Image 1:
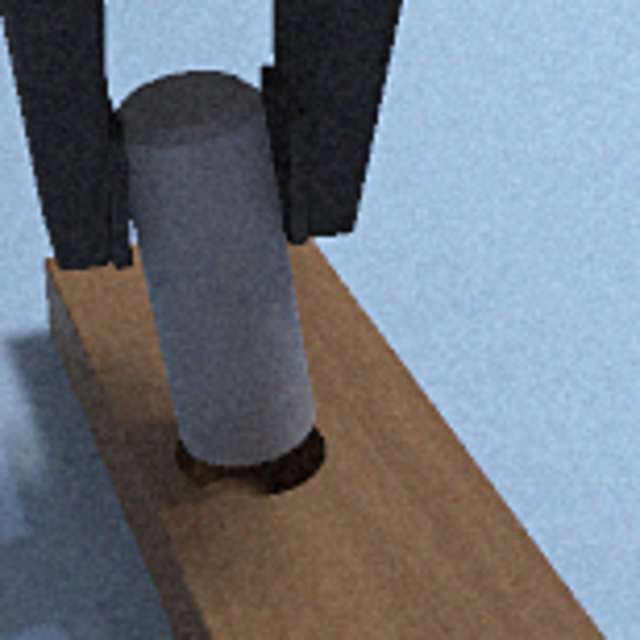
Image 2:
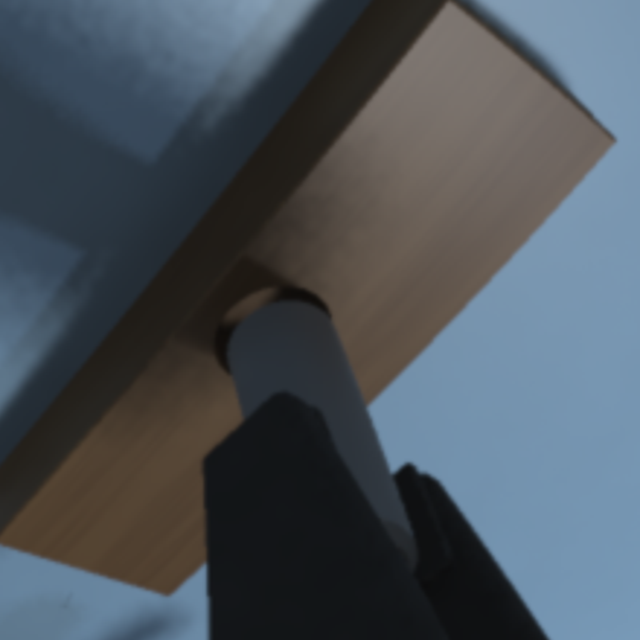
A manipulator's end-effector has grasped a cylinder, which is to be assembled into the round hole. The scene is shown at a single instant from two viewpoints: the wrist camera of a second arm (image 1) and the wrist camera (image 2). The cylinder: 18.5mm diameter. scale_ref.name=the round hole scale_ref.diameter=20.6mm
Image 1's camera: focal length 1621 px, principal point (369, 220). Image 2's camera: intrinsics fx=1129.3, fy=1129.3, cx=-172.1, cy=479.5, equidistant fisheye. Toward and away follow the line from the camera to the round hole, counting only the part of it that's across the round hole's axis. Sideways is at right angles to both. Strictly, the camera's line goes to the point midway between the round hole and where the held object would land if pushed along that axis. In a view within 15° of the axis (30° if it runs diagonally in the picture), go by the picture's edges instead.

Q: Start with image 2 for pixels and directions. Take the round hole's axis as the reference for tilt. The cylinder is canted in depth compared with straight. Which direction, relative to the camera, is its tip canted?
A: Away from the camera
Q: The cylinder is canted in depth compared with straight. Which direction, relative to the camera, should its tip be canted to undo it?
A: Toward the camera
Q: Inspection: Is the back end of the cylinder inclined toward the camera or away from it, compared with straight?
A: The back end is inclined 8° toward the camera.
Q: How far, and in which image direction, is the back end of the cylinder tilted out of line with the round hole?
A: 3° to the left
